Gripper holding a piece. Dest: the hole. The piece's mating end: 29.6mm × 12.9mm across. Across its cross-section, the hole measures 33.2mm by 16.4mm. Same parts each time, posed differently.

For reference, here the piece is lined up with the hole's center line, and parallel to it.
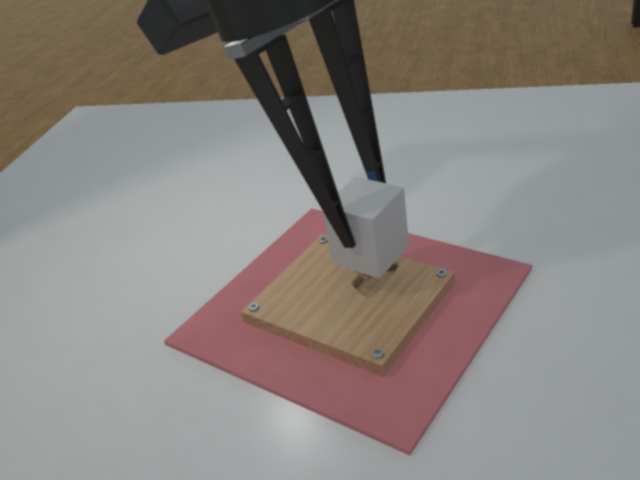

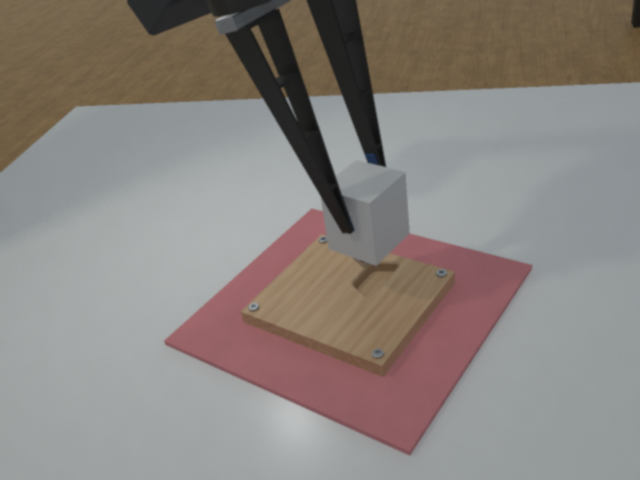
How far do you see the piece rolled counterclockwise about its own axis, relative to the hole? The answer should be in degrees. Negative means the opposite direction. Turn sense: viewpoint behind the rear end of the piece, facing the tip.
-3
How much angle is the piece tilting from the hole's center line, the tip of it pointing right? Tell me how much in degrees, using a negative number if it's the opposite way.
-1
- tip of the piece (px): [370, 251]
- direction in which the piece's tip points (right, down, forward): [0.13, 0.81, 0.57]

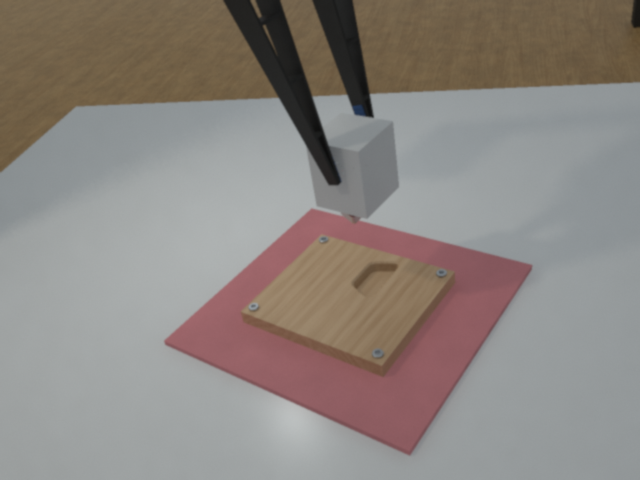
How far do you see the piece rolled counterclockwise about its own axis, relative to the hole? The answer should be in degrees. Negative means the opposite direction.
0
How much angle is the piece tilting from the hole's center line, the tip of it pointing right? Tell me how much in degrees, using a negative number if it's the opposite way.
0
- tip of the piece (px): [359, 207]
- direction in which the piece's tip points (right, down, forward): [0.15, 0.81, 0.57]

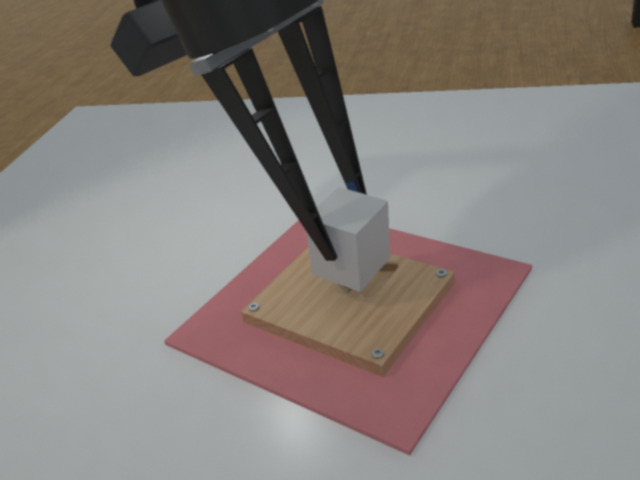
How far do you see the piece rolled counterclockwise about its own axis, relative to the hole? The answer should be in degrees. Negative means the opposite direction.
1
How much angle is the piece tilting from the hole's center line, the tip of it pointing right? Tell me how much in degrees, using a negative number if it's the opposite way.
-3
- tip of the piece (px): [352, 275]
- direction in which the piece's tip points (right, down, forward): [0.09, 0.79, 0.60]

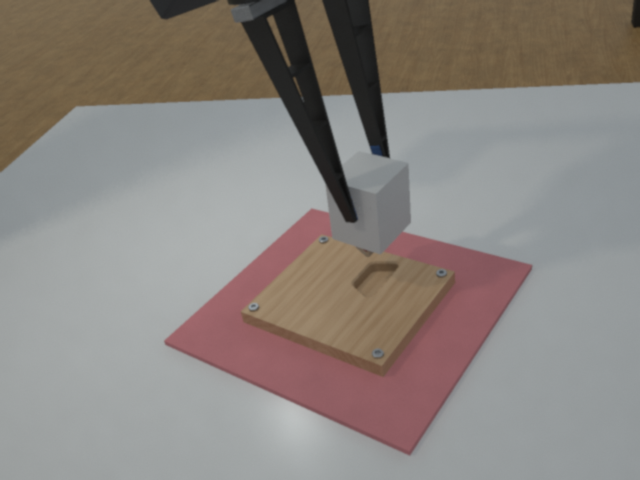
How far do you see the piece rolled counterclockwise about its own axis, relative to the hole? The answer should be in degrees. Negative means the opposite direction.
-1
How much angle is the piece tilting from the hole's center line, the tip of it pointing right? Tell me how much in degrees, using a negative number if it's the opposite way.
-2
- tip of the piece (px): [372, 240]
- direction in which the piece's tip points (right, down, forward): [0.11, 0.80, 0.59]

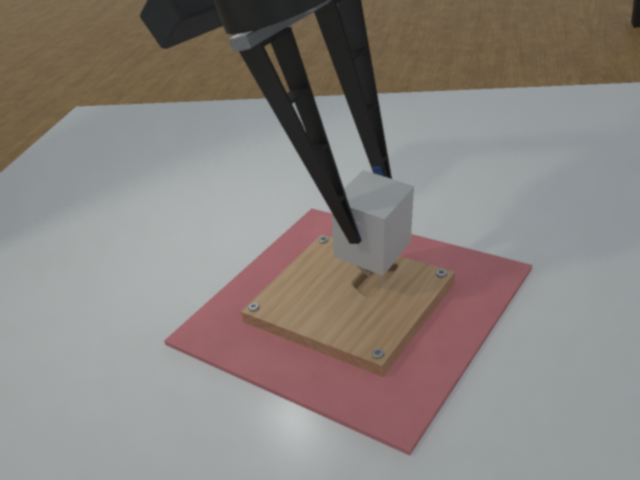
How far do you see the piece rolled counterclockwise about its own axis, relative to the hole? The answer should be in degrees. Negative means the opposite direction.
2
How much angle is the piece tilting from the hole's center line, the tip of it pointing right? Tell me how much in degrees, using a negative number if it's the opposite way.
-6
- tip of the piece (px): [372, 258]
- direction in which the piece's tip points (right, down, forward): [0.04, 0.77, 0.64]

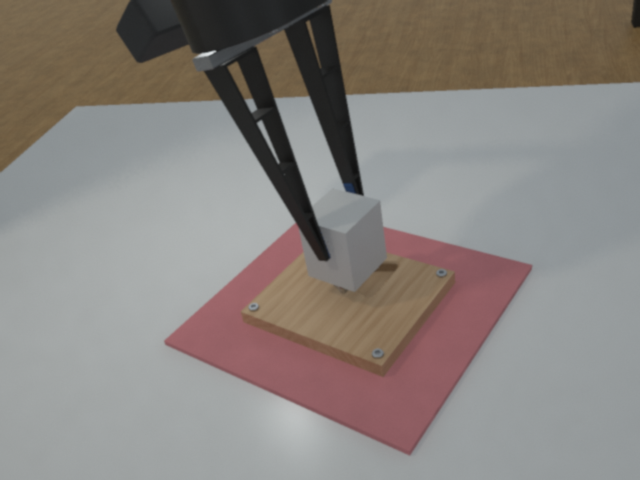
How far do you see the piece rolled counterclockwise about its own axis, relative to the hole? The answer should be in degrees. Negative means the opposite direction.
-1
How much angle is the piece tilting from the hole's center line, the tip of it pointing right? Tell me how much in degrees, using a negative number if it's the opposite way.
0
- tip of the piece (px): [349, 276]
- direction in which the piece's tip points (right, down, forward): [0.15, 0.81, 0.57]

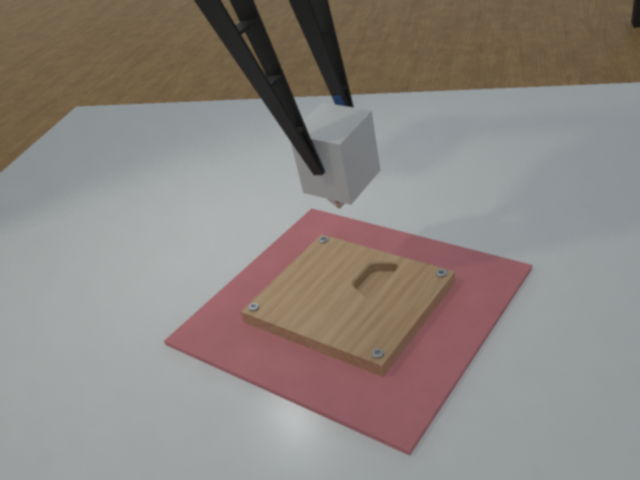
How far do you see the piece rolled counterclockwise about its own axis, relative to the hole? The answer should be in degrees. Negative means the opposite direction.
1
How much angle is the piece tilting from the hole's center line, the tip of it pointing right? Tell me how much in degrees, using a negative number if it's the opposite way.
2
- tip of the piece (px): [344, 191]
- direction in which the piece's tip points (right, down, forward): [0.18, 0.75, 0.64]
